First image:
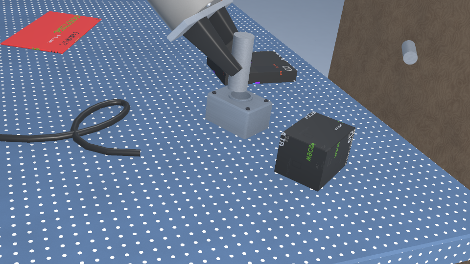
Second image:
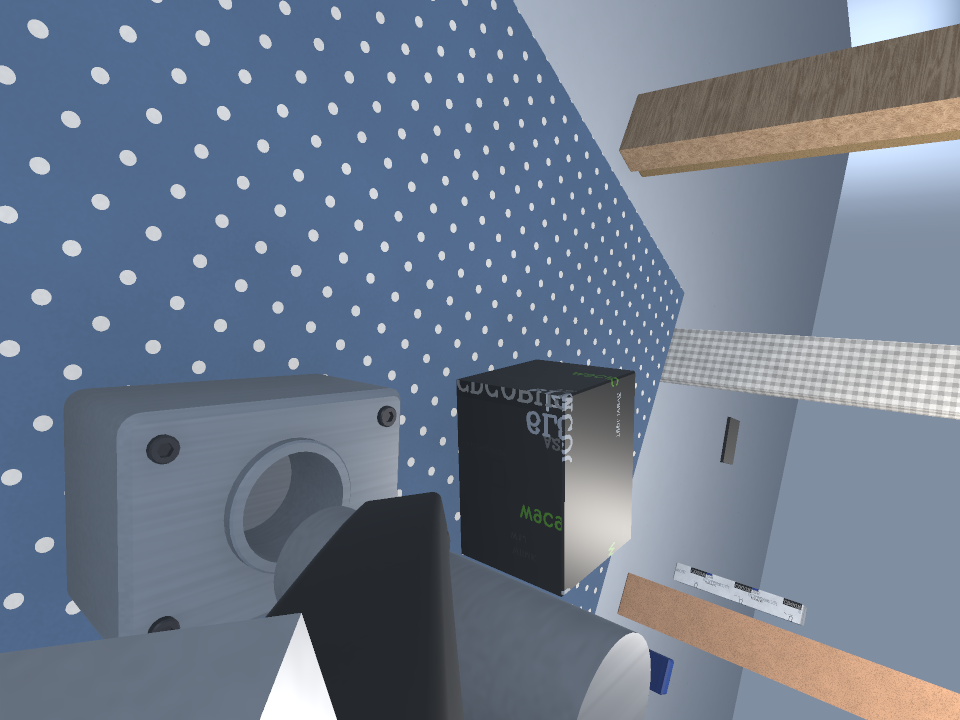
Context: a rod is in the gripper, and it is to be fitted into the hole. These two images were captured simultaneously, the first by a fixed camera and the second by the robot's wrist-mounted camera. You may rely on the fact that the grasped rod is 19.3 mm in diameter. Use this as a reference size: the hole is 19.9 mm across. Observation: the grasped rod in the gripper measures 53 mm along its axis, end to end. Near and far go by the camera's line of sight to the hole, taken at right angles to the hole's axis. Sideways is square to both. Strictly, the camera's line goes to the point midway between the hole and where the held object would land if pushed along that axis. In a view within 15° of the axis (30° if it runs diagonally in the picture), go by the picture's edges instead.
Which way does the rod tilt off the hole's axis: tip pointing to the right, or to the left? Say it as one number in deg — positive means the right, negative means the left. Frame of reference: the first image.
0
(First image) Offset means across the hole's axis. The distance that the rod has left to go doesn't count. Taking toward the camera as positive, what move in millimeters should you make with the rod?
-5.7 mm
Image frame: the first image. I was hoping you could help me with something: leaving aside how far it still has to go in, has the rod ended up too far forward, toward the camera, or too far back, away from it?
forward
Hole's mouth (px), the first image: (240, 94)
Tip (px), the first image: (237, 87)
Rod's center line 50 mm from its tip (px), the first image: (243, 38)
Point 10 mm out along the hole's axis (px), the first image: (242, 85)
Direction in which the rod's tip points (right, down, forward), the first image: [-0.12, 0.87, 0.48]
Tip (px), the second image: (326, 562)
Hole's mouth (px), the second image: (296, 506)
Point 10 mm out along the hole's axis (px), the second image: (329, 522)
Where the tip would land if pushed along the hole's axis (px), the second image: (296, 545)
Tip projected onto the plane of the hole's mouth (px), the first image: (236, 96)
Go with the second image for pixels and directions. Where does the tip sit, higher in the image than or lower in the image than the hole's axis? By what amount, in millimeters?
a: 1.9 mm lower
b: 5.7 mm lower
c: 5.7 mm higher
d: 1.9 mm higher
b
